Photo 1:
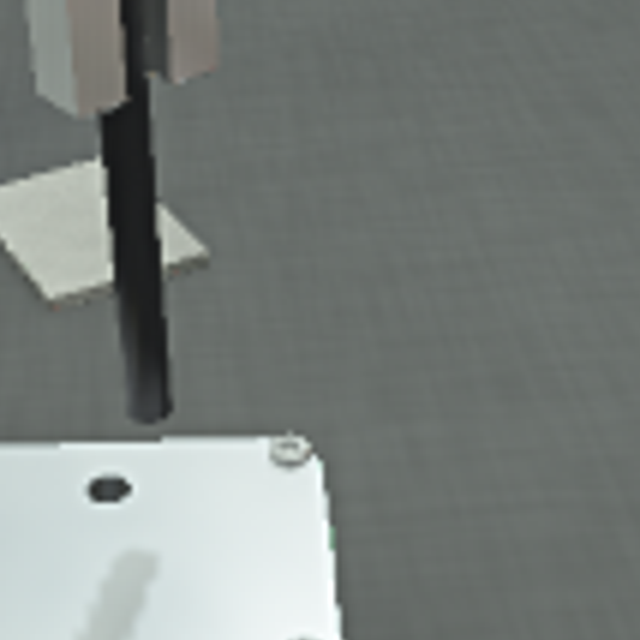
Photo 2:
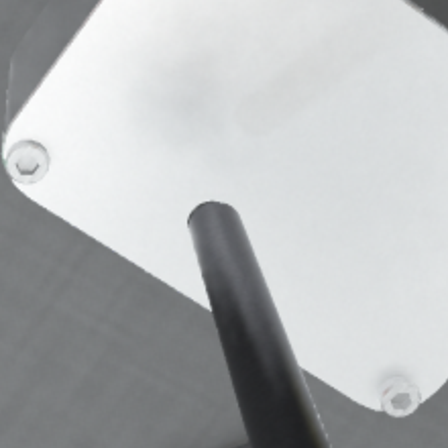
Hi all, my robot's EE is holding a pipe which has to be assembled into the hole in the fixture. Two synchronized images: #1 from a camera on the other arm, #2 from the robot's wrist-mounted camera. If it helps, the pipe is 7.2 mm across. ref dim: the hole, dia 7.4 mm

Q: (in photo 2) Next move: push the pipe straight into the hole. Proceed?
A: Not yet. Shift the pipe 10.5 mm away from the viewer. Then slide it straight in.
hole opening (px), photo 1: (108,489)
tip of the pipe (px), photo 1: (149,409)
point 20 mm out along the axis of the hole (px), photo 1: (98,390)
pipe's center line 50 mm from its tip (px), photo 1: (124,117)
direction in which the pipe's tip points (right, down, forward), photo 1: [0.12, 0.85, 0.52]
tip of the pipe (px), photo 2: (215,226)
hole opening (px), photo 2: (210,222)
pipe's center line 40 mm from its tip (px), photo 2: (279,416)
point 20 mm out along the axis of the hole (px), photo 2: (233,289)
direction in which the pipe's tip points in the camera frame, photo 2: [-0.02, -0.31, 0.95]
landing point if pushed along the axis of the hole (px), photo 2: (194,163)
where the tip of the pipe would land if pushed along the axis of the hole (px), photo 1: (158,513)
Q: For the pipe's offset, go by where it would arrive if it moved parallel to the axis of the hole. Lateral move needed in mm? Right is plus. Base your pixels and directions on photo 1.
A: -7.6 mm
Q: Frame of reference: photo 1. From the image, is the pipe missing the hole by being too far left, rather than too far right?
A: No
